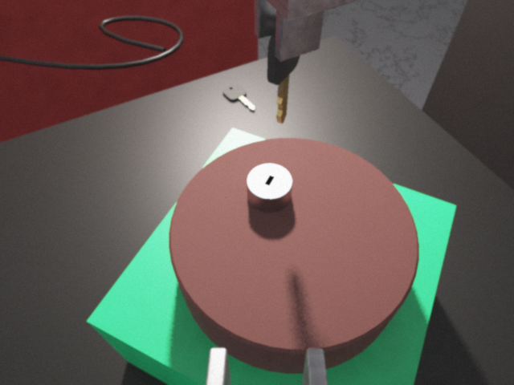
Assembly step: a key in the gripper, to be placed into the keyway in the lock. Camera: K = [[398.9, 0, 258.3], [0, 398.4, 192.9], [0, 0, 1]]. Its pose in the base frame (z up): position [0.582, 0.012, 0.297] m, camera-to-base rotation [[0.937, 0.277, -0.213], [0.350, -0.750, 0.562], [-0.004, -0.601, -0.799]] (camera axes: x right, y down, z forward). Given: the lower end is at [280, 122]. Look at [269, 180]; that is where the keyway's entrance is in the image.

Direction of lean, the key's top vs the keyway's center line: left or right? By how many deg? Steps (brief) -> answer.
Lower end at [280, 122]
30 mm back along its center line: [284, 67]
If it were straight, that would be at [283, 69]
The difference has a component of 0.5 px right
At about 2.34 px/mm, that's 0.5 / 2.34 = 0.2 mm
Its top leans asin(0.2 / 30) = 0° that way
=> 0 degrees
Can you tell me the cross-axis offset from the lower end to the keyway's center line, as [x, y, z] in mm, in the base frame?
[-0.4, -13.4, 0.0]
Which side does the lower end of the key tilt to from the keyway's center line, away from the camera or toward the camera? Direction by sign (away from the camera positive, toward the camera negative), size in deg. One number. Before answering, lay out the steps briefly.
Lower end at [280, 122]
30 mm back along its center line: [284, 67]
If it were straight, that would be at [283, 69]
The difference has a component of 2.3 px away from the camera
At about 1.43 px/mm, that's 2.3 / 1.43 = 1.6 mm
Its top leans asin(1.6 / 30) = 3° that way, so its lower end points toward the camera
=> -3
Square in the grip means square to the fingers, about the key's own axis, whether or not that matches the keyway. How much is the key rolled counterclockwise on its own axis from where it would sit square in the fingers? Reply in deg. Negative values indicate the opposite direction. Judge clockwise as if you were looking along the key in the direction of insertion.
31
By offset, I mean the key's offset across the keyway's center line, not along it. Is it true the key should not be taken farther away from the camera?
Yes
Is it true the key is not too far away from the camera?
No
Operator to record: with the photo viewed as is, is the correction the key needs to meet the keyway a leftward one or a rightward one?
Leftward
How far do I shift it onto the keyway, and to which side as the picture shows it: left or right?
4.4 mm to the left
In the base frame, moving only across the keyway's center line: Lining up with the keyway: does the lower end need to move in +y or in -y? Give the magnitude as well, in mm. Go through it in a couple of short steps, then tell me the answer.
Move right ≈ -4.4 mm, along [0.95, 0.30, 0.00]
Move away from the camera ≈ -12.7 mm, along [-0.30, 0.95, 0.00]
y: -4.4 × 0.3 + -12.7 × 0.95 = -13.4 mm
=> 13.4 mm -y
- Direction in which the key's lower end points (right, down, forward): [-0.01, 0.64, 0.77]
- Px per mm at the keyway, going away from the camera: 1.5
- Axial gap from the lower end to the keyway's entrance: 29.9 mm
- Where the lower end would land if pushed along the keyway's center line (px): [278, 162]
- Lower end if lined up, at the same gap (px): [270, 140]
